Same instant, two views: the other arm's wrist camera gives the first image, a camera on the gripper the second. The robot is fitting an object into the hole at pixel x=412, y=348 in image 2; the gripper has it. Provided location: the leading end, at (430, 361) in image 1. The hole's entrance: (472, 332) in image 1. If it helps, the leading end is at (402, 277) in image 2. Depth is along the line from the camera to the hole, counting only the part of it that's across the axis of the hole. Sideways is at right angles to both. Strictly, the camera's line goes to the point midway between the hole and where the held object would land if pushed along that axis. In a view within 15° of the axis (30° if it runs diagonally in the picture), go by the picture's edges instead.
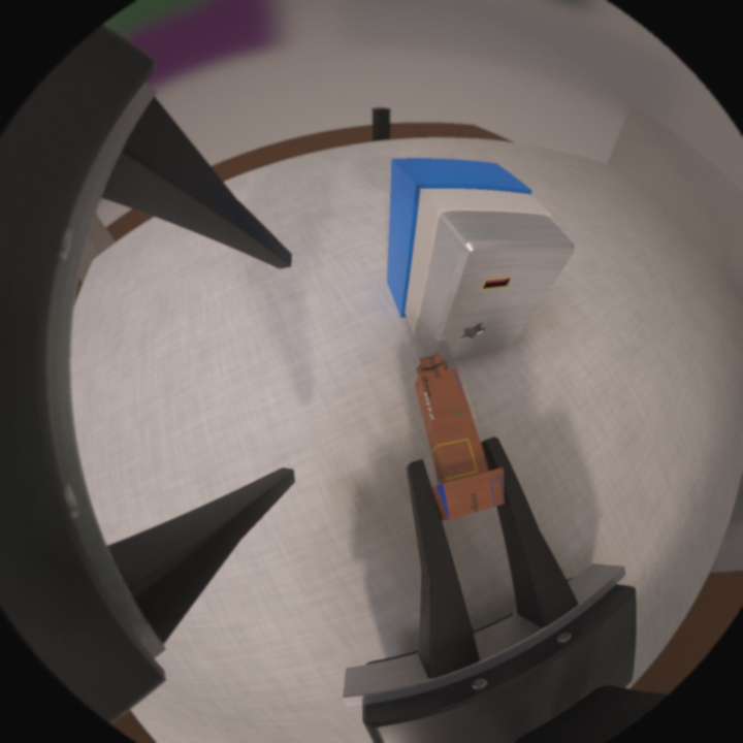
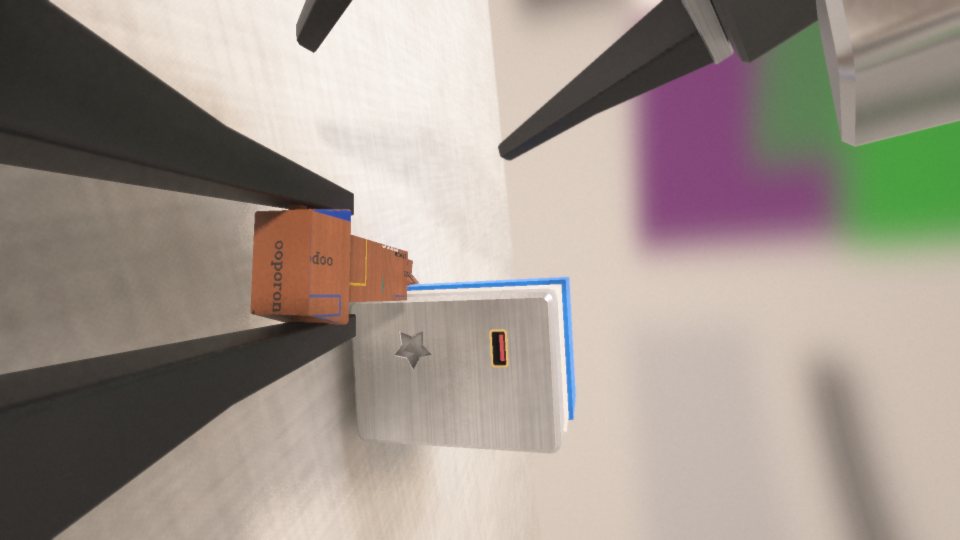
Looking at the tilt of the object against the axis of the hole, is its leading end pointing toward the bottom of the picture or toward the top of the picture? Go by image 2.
Down

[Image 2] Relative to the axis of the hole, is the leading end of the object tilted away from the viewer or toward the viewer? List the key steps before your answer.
Leading end at (402, 277)
50 mm back along its center line: (322, 267)
If it were straight, that would be at (307, 284)
The difference has a component of 17.6 px toward the viewer
At about 3.65 px/mm, that's 17.6 / 3.65 = 4.8 mm
Its rear end leans asin(4.8 / 50) = 6° that way, so its leading end points away from the viewer
Final answer: Away

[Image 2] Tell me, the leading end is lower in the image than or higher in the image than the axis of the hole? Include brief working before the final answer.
Leading end at (402, 277), hole at (412, 348)
Gap along the axis ≈ 12.2 mm
Pushed straight in, it lands at (416, 275)
Its miss has a component of 68.7 px toward the top of the picture
Scale that way ≈ 2.58 px/mm
Offset = 68.7 / 2.58 = 26.6 mm
Final answer: Higher

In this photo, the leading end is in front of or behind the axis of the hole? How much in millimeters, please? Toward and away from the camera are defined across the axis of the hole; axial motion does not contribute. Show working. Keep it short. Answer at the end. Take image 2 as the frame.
Image 2: leading end at (402, 277), hole at (412, 348)
Image 1: leading end at (430, 361), hole at (472, 332)
Let g be the gap along the axis, d the offset away from image 2's camera, and s the offset downward in image 2
s ≈ -26.7 mm
In image 2 it looks -7.2 mm out along the axis: 0.46 g + 0.87 d + 0.16 s = -7.2
In image 1 it looks 3.2 mm out along the axis: 0.9 g + 0.42 d + 0.14 s = 3.2
Solving: g = 12.3 mm, d = -9.9 mm
Final answer: 9.9 mm in front

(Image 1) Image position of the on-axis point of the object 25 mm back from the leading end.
(446, 414)

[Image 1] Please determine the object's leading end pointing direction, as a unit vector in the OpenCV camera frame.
[-0.15, -0.84, 0.51]

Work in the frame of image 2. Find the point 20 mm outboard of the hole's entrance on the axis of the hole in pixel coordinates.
(387, 360)

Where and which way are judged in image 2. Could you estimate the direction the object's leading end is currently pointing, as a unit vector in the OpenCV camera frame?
[0.19, 0.06, 0.98]

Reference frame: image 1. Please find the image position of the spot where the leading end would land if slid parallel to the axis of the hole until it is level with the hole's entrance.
(421, 338)

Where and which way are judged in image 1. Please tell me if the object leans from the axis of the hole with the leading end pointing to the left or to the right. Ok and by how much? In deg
2° right

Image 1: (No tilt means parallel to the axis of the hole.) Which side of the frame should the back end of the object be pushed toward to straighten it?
Right
